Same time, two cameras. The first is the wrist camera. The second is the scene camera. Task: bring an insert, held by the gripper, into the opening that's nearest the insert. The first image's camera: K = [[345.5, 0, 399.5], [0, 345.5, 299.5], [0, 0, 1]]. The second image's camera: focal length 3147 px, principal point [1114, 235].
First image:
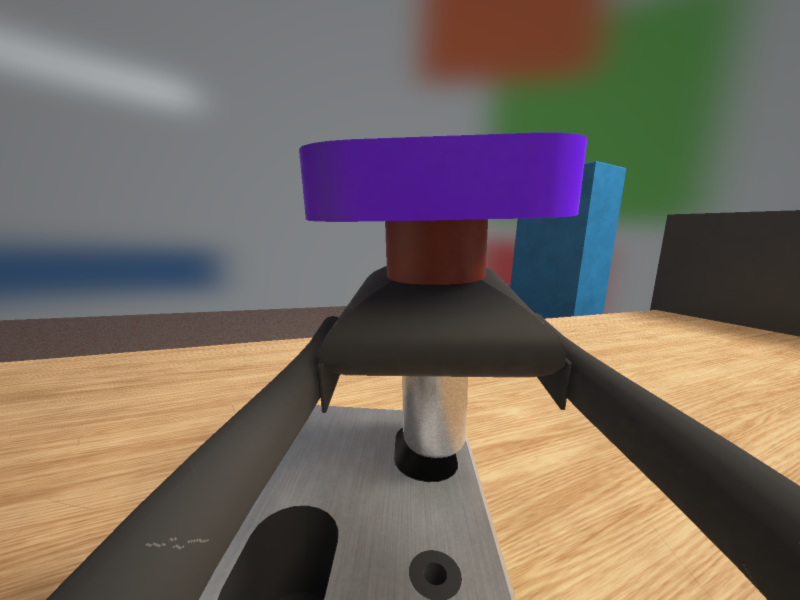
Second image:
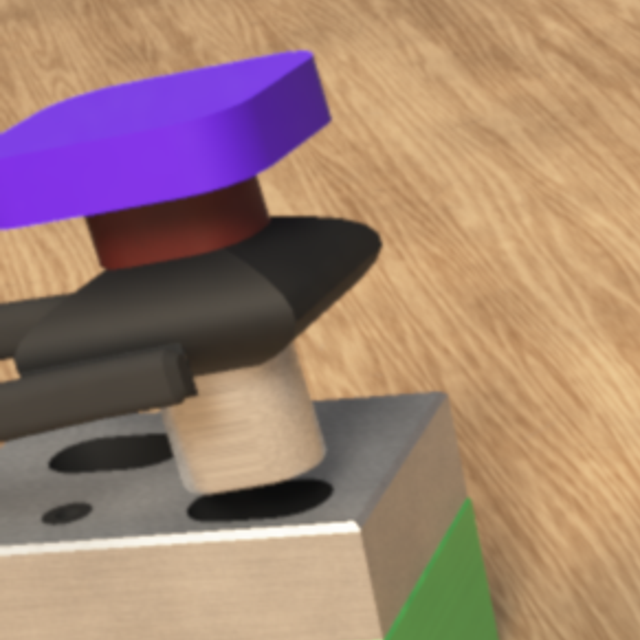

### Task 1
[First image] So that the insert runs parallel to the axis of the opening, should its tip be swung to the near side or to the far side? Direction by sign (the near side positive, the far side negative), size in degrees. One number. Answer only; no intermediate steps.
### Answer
+7
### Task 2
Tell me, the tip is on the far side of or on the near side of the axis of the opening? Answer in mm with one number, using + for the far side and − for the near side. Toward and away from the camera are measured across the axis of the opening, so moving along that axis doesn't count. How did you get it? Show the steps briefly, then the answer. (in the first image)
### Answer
The first image: tip at [433, 425], opening at [425, 448]
The second image: tip at [256, 472], opening at [260, 500]
Let g be the gap along the axis, d the offset away from the first image's camera, and s the offset to the right in the first image
s ≈ 2.2 mm
In the first image it looks 7.0 mm out along the axis: 0.84 g + 0.54 d - 0.01 s = 7.0
In the second image it looks 0.5 mm across the axis (right is positive): 0.88 d - 0.48 s = 0.5
Solving: g = 7.2 mm, d = 1.8 mm
Answer: +1.8
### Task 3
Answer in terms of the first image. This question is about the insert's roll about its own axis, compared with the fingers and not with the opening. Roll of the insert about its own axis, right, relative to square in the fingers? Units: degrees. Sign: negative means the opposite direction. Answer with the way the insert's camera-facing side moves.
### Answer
-3
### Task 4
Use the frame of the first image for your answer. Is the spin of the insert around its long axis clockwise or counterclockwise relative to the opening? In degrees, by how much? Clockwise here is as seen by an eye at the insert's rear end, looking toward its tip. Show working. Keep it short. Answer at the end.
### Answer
Across its tip, its midline runs from [405, 424] to [462, 425]
Matched to the opening, that would run from [405, 425] to [462, 425]
So it's rolled about 2° clockwise
Answer: 2 deg clockwise
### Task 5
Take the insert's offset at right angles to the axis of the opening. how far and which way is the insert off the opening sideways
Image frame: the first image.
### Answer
2.2 mm right
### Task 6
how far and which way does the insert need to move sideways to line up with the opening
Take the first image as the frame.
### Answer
2.2 mm left
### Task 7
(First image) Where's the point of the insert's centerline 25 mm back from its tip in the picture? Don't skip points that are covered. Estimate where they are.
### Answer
[434, 351]
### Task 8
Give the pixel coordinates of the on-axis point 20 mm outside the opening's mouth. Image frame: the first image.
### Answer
[429, 388]
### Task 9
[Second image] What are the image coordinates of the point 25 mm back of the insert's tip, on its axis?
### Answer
[220, 356]
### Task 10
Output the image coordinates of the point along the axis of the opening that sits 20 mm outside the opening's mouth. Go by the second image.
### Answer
[240, 410]
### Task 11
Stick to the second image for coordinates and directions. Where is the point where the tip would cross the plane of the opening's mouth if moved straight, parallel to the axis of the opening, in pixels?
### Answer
[263, 504]
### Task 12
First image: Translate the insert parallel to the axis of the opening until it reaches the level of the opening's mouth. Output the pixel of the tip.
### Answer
[432, 446]
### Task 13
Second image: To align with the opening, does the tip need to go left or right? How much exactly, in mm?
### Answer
0.5 mm left
